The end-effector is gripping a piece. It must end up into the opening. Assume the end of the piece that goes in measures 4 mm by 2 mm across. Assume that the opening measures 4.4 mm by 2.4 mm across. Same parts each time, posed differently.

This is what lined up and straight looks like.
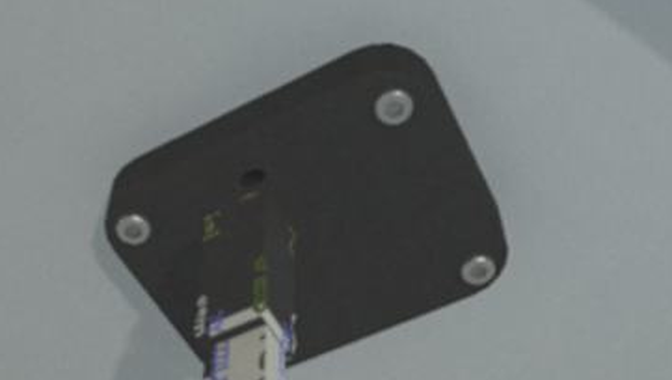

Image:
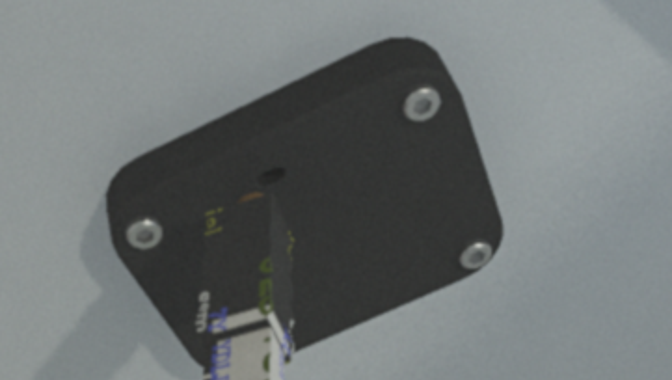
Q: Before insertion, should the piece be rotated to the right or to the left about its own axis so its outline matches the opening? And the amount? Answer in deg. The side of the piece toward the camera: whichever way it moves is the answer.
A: 2° left

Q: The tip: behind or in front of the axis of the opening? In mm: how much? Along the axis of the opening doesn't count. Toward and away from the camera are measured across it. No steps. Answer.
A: 1.3 mm behind

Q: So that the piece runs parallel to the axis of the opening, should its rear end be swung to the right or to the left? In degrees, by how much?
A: 11° right
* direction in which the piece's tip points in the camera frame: [0.03, -0.70, 0.72]

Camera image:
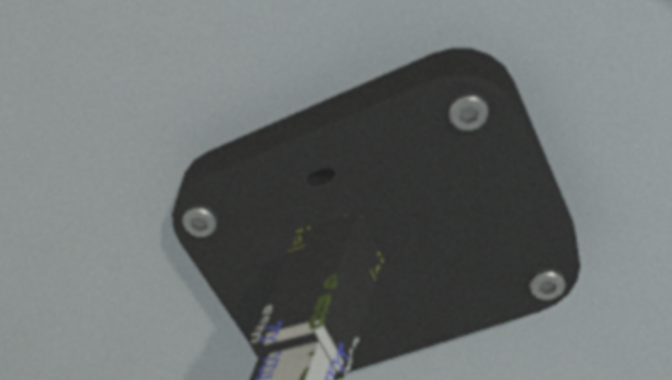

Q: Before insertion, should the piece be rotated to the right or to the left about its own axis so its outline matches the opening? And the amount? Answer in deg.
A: 1° left

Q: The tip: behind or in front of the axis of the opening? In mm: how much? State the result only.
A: 2.5 mm behind

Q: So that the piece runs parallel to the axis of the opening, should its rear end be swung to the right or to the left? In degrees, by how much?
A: 8° right
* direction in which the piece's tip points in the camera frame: [0.26, -0.66, 0.71]

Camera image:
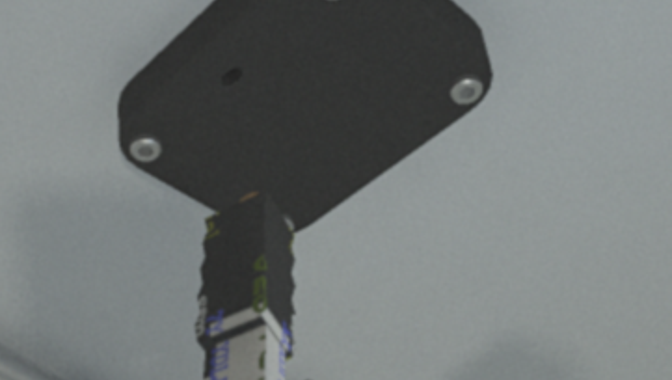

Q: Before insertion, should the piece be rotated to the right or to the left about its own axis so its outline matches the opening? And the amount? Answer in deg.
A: 18° left

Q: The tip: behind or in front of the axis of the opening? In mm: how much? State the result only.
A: 2.3 mm in front

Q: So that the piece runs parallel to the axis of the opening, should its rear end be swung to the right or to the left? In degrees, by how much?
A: 4° right
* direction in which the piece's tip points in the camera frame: [0.03, -0.70, 0.72]

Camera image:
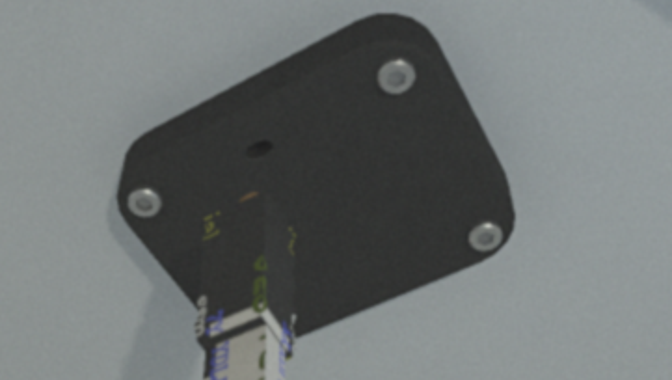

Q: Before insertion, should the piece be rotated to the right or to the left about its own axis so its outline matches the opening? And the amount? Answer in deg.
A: 2° left

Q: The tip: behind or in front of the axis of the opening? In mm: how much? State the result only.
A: 1.2 mm behind

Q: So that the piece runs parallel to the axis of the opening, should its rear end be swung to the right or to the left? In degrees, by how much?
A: 1° left
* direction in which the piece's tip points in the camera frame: [0.03, -0.70, 0.72]

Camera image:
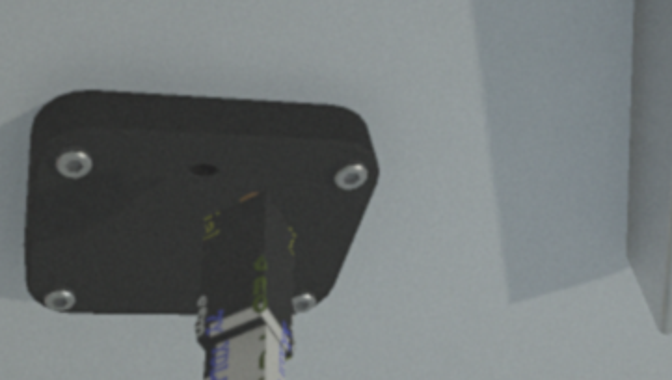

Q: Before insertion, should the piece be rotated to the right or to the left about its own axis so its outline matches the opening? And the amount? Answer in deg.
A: 40° right

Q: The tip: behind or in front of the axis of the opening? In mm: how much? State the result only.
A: 4.6 mm in front

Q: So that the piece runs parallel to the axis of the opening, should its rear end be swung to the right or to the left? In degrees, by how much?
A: 8° right
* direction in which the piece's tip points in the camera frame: [0.03, -0.70, 0.72]

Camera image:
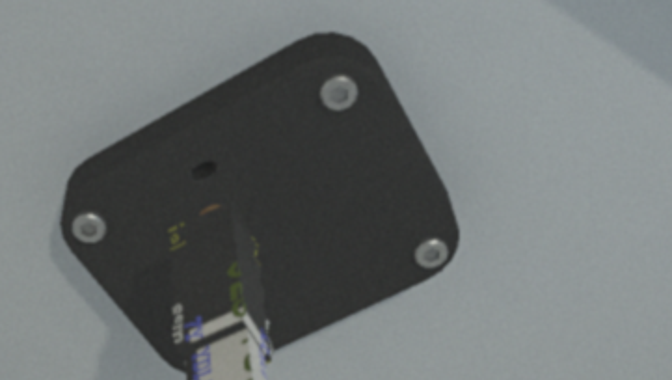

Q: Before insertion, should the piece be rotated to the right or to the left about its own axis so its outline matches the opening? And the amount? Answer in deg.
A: 4° left

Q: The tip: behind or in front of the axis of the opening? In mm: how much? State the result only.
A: 1.8 mm behind

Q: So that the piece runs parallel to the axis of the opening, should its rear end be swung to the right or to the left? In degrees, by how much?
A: 3° left
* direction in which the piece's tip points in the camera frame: [-0.07, -0.67, 0.74]

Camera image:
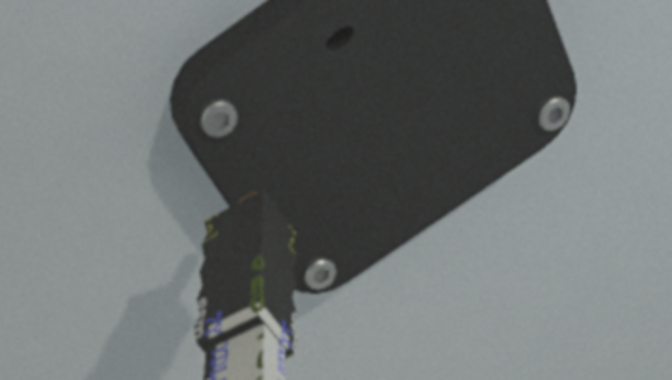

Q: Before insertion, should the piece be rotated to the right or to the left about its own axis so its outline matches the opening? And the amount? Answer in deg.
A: 3° right

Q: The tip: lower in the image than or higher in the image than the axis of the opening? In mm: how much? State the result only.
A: 19.3 mm lower

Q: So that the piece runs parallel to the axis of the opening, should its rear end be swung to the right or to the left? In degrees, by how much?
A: 19° right
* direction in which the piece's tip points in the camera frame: [0.03, -0.70, 0.72]
